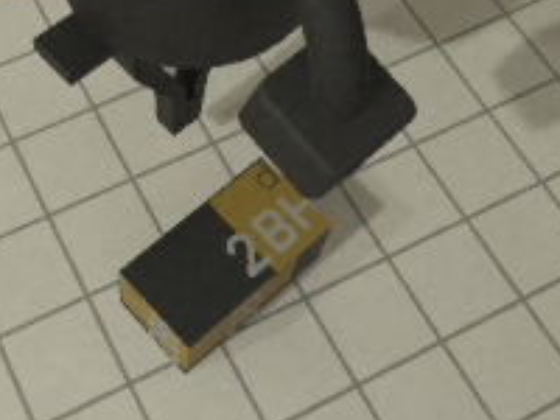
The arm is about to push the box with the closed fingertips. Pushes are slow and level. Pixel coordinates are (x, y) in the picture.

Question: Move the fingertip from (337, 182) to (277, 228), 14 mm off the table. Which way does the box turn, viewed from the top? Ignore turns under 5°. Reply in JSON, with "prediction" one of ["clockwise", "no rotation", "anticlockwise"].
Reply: {"prediction": "no rotation"}
